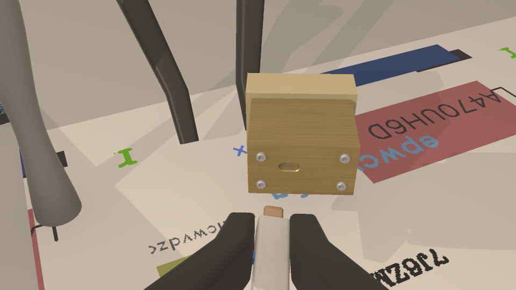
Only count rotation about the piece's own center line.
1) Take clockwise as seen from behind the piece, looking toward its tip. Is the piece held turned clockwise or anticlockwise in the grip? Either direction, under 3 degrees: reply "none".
clockwise
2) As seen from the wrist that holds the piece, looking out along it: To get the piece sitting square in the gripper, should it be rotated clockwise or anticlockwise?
anticlockwise
